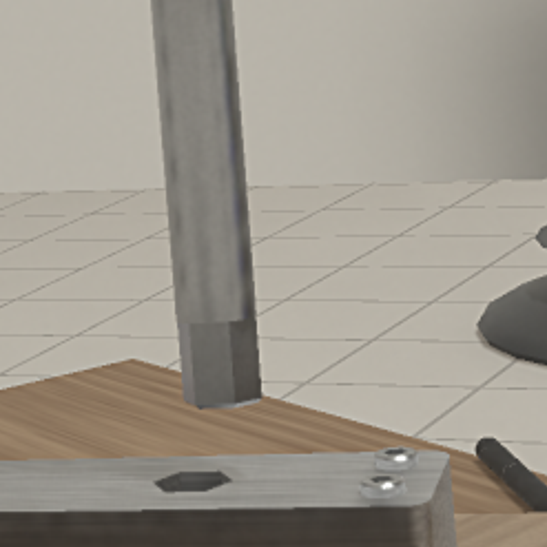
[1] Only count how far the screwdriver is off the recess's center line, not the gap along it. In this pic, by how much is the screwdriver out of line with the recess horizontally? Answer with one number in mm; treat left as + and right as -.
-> -4.3 mm

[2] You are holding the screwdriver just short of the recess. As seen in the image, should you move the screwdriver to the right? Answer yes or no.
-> No

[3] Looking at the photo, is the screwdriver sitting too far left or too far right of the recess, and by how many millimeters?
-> Too far right, 4.3 mm

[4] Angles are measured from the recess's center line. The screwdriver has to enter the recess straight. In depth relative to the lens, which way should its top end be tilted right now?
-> Toward the lens

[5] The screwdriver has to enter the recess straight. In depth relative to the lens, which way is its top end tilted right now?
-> Away from the lens

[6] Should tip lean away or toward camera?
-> away
